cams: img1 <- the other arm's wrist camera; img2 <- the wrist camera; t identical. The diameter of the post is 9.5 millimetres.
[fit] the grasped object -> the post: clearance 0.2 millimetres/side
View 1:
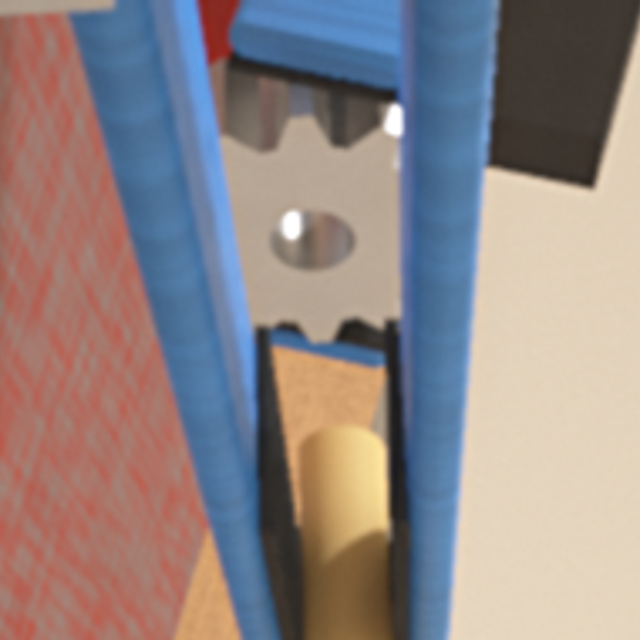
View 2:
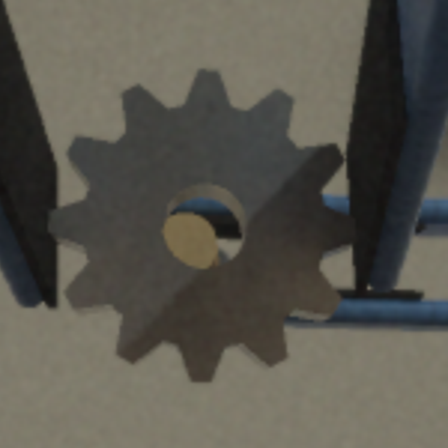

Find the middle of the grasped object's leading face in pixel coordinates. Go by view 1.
(312, 241)
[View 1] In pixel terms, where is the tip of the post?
(340, 452)
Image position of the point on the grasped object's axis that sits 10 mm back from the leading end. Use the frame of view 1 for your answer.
(310, 171)
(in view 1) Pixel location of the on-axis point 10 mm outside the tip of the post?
(337, 378)
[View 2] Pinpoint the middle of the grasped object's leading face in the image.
(202, 237)
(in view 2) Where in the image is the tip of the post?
(184, 245)
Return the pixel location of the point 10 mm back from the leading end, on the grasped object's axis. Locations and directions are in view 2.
(204, 226)
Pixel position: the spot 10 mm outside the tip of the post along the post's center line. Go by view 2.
(182, 236)
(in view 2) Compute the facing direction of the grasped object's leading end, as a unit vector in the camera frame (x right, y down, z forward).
[-0.03, -0.02, 1.00]
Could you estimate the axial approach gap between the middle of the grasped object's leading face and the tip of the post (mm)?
26.7 mm
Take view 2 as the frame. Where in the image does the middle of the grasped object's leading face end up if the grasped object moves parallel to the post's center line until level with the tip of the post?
(206, 260)
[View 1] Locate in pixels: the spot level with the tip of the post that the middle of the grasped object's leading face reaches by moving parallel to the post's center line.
(319, 435)
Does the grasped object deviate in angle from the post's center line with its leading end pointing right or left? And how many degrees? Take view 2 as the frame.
left, 3 degrees
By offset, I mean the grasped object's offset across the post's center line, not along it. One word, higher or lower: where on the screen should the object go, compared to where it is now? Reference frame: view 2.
higher
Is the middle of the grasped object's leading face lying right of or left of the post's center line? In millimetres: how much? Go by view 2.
right, 3.3 mm
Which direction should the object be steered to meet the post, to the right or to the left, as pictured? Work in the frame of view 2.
It should be steered to the left.
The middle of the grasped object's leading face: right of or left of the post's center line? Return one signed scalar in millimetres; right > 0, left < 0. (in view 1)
-2.2
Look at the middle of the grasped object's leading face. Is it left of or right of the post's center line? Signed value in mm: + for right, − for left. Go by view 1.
-2.2
